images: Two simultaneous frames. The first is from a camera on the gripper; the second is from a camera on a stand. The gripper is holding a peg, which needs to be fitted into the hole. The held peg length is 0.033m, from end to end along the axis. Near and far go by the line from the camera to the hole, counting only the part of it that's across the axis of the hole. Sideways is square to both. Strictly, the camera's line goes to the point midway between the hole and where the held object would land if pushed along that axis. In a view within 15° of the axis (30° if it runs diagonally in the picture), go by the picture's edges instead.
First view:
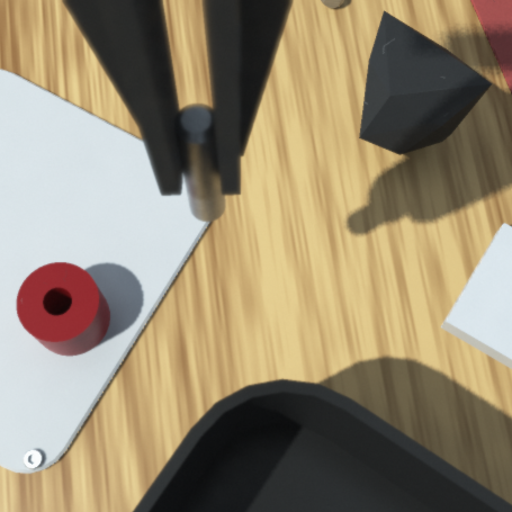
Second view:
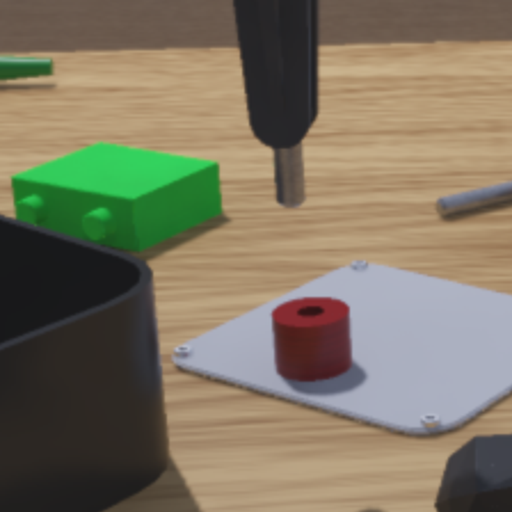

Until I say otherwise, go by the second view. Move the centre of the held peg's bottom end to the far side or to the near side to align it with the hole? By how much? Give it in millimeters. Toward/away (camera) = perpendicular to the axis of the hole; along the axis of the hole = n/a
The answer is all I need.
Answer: 39.1 mm to the far side
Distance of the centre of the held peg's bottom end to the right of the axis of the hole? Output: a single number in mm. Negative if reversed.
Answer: -3.0
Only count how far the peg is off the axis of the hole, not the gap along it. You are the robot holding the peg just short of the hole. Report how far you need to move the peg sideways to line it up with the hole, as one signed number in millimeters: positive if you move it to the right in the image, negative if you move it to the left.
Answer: +3.0 mm
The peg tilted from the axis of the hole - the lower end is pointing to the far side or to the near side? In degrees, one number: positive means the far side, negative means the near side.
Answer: 0
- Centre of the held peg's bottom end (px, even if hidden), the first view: (207, 207)
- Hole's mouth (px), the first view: (57, 301)
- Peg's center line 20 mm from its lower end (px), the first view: (201, 159)
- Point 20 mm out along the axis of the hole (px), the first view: (35, 275)
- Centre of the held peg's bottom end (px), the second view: (291, 204)
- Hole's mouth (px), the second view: (310, 311)
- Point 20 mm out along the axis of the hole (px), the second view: (306, 240)
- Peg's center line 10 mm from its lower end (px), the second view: (288, 164)
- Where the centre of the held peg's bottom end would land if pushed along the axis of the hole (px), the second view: (302, 374)
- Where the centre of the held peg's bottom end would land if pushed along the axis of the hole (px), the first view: (218, 278)
